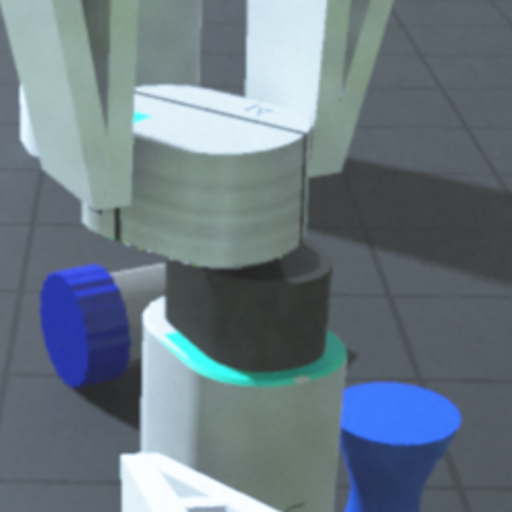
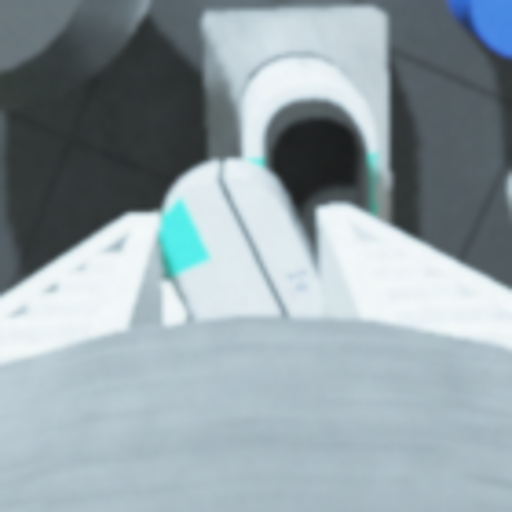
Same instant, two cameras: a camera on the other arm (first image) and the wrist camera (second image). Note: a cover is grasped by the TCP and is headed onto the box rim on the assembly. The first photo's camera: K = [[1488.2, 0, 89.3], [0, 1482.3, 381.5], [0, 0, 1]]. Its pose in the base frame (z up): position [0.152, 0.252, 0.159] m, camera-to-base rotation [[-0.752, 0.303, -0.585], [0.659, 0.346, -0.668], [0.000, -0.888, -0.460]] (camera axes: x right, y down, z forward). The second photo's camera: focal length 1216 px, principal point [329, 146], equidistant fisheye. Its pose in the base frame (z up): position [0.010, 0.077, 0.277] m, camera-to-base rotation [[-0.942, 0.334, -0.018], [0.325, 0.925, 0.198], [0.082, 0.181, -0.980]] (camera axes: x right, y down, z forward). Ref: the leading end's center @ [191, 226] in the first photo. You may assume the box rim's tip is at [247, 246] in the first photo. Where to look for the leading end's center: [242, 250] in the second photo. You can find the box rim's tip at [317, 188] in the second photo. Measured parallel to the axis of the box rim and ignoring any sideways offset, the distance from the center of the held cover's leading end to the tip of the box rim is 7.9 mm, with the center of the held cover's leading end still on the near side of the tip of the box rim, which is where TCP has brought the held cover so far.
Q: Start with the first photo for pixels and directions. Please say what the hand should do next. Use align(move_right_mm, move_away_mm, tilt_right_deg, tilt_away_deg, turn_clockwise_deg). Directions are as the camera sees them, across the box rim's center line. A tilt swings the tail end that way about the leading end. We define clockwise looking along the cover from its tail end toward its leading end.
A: align(7.4, 13.2, 2, 1, 23)
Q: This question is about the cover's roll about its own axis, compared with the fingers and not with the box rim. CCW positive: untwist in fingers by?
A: -22.8°
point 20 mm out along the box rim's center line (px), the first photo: [254, 105]
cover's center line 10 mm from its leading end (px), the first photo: [192, 151]
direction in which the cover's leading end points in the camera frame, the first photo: [0.03, 0.88, 0.47]
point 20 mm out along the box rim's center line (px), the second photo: [327, 217]
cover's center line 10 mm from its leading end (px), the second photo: [241, 267]
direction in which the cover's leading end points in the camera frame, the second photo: [-0.05, -0.18, 0.98]
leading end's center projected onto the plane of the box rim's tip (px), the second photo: [241, 238]
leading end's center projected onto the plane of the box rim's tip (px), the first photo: [189, 282]
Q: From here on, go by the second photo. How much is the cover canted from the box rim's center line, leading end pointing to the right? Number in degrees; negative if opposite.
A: 1.6
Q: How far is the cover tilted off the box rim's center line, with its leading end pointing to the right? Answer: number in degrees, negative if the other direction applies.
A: 1.6
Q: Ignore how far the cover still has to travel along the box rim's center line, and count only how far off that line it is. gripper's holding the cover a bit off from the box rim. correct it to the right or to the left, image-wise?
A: to the right
